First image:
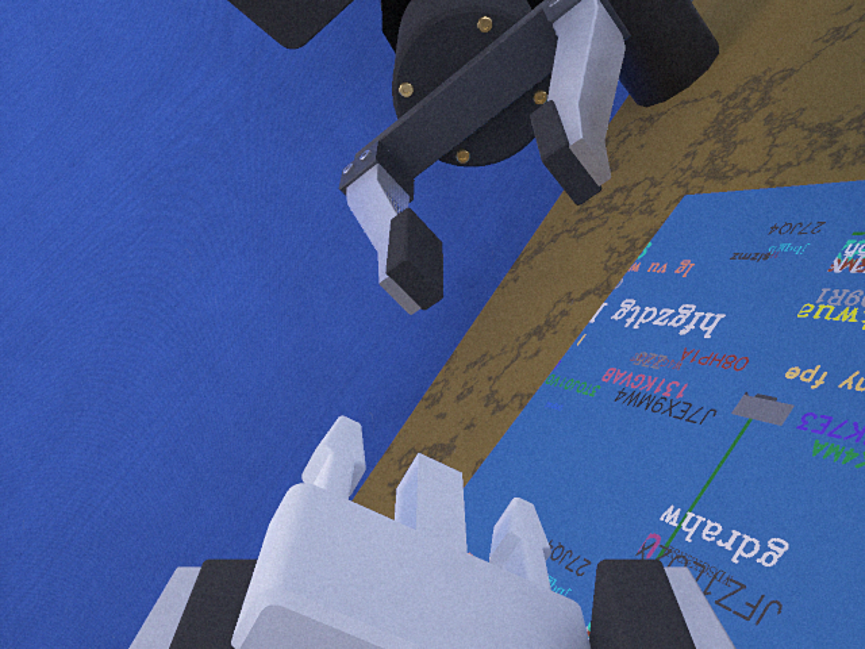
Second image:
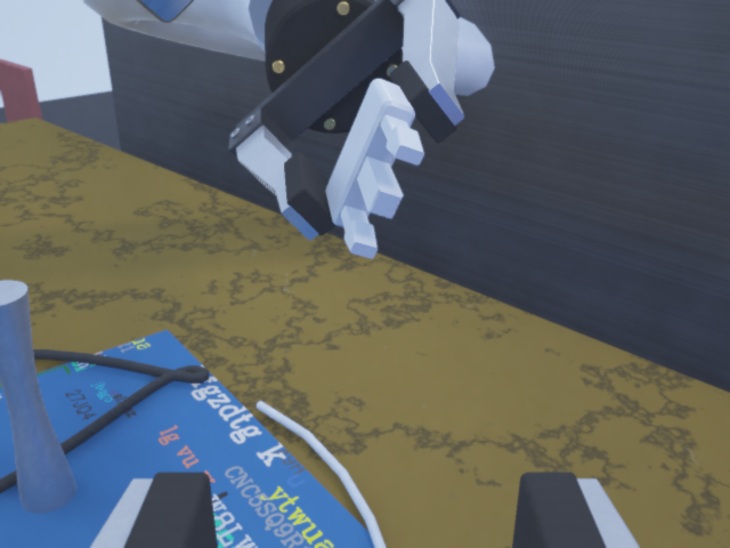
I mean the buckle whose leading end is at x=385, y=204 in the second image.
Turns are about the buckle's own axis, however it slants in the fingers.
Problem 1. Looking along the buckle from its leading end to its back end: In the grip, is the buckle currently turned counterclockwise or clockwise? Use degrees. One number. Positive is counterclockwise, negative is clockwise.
28
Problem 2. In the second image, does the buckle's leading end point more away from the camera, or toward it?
toward
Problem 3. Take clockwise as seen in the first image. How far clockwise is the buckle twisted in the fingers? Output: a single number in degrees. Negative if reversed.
28
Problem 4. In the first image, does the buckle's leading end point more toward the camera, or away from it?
away
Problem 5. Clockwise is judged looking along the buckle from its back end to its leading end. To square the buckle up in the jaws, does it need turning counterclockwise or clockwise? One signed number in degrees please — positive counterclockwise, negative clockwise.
28
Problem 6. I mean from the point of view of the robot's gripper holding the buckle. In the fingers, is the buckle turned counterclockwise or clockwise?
clockwise
